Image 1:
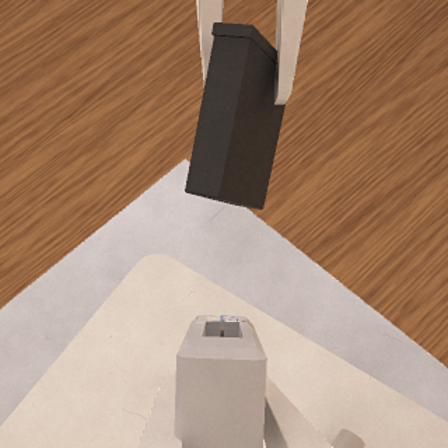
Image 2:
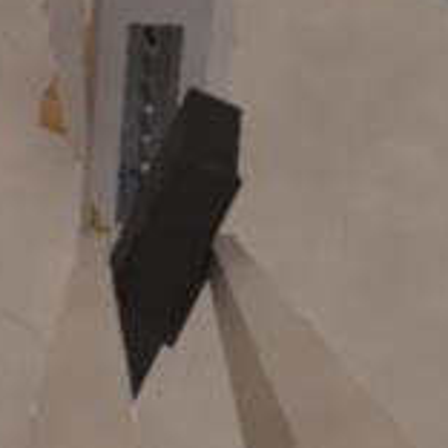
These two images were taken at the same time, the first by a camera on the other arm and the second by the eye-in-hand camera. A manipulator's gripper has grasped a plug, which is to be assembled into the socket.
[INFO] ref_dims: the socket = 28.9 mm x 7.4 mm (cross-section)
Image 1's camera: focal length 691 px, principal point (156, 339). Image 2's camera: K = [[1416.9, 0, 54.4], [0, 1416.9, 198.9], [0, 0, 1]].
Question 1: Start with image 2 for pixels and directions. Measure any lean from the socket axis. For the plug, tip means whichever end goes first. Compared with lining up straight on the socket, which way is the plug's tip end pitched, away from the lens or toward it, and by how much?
Away from the lens, 5°
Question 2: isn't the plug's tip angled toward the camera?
no
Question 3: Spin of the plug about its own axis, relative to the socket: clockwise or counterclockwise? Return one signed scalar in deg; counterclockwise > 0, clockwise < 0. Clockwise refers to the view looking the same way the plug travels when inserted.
-20
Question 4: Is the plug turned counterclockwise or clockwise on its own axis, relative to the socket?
clockwise
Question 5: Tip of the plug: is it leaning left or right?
Right.
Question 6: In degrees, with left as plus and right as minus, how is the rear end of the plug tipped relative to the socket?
+8°
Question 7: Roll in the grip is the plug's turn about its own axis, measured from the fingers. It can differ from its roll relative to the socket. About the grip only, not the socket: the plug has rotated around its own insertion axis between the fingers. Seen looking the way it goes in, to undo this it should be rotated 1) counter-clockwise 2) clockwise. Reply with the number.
1
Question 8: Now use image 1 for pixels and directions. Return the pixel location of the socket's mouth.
(222, 328)
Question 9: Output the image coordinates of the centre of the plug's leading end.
(226, 202)
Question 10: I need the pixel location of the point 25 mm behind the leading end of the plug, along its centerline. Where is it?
(253, 71)
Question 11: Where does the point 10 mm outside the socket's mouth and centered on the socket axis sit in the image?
(224, 279)
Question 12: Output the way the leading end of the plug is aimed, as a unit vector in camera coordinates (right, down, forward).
[-0.18, 0.97, 0.19]
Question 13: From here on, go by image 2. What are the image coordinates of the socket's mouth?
(148, 127)
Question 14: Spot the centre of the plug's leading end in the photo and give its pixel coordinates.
(166, 199)
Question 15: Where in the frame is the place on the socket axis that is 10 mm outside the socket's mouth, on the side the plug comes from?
(155, 153)
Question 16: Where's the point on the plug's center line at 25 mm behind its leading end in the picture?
(149, 280)
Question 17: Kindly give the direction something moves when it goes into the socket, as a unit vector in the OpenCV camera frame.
[-0.02, -0.39, 0.92]
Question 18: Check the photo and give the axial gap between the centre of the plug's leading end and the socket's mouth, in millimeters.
25.2 mm
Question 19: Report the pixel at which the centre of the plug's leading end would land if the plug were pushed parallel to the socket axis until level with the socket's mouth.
(149, 128)
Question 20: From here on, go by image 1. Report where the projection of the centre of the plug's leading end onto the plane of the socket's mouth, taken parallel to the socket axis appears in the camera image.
(222, 328)
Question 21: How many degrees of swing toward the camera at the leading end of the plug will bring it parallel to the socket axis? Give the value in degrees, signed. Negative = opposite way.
3
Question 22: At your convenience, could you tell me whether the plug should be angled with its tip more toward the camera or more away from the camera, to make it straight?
Toward
